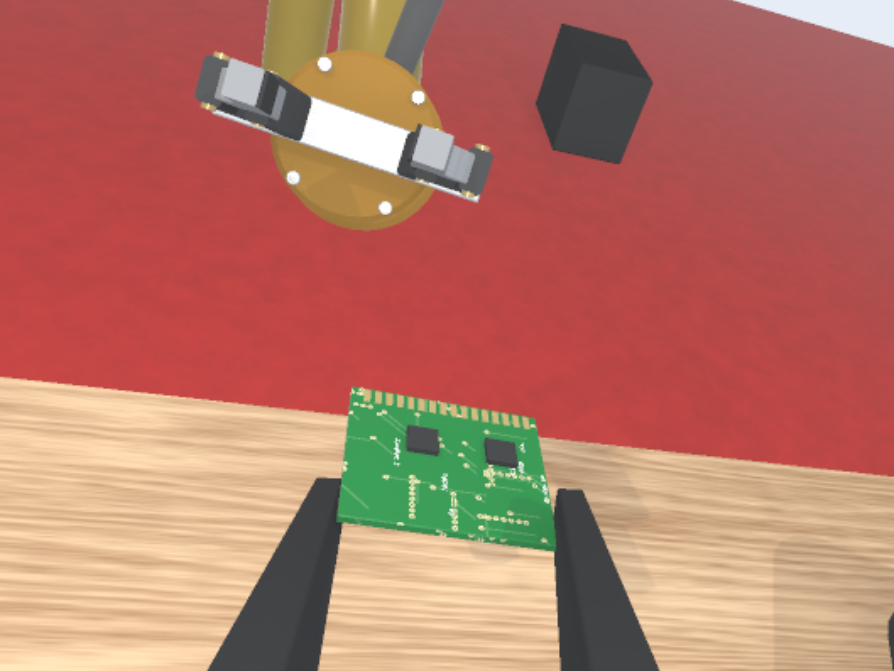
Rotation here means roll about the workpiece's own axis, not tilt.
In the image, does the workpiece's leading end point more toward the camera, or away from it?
away
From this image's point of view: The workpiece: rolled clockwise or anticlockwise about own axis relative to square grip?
clockwise
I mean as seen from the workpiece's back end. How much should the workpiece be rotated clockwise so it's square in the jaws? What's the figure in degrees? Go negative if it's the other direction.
-11
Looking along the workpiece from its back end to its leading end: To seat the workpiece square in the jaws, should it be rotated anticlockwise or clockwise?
anticlockwise
